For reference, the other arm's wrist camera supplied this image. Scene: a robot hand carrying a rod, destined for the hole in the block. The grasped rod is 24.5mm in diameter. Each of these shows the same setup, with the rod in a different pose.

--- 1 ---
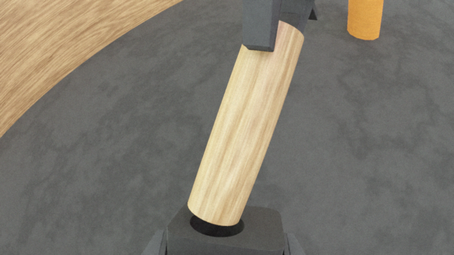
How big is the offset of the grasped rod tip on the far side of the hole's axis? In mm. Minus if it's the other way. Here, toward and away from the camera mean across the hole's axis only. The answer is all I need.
+1.1

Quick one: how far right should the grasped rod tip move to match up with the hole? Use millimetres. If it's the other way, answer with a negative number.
+2.1

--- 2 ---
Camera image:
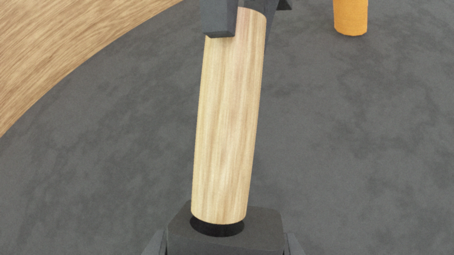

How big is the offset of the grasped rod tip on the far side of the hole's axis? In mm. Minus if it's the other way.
0.0

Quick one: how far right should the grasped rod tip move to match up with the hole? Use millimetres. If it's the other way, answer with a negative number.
0.0

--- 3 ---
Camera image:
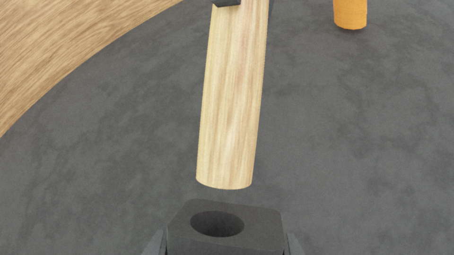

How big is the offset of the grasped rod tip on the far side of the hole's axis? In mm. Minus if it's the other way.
+3.2

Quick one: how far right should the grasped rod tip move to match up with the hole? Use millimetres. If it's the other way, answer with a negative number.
-1.0

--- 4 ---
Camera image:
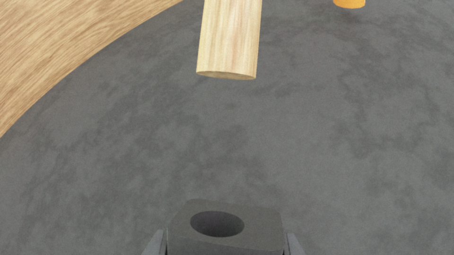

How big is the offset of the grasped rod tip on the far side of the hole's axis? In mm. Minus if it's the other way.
+0.7

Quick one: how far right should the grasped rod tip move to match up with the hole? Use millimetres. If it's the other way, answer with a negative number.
+2.4

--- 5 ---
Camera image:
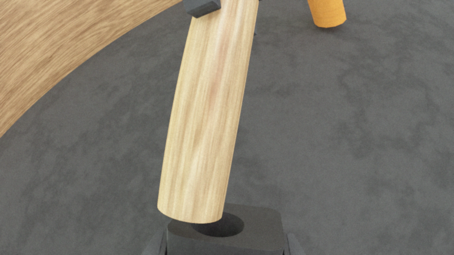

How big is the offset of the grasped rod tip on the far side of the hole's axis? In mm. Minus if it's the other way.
-15.5

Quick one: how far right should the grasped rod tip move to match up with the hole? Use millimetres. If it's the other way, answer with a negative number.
+11.7

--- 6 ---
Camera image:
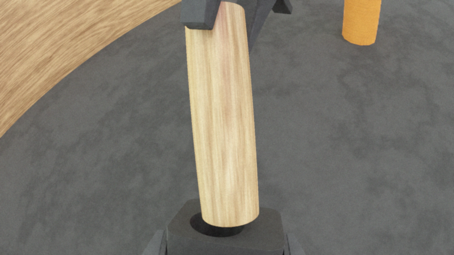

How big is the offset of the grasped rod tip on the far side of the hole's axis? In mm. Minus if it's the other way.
-3.5

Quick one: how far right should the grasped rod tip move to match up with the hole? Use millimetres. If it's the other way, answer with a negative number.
-5.4

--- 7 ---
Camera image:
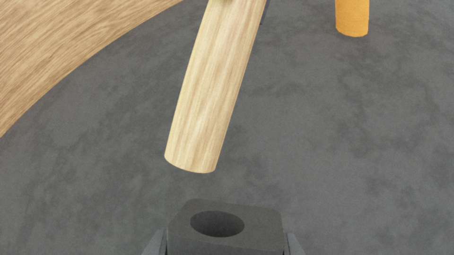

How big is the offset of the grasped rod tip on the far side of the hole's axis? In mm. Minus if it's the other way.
+10.7

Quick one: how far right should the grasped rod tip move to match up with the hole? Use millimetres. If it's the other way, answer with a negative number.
+14.6

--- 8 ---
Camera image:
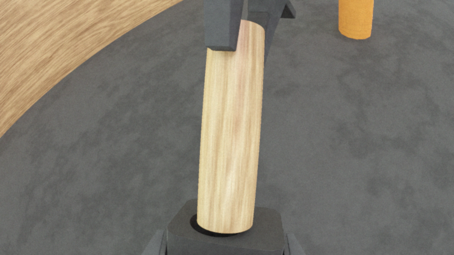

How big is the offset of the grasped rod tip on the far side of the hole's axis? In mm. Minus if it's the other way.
-2.5

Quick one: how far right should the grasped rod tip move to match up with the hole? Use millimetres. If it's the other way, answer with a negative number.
-3.3
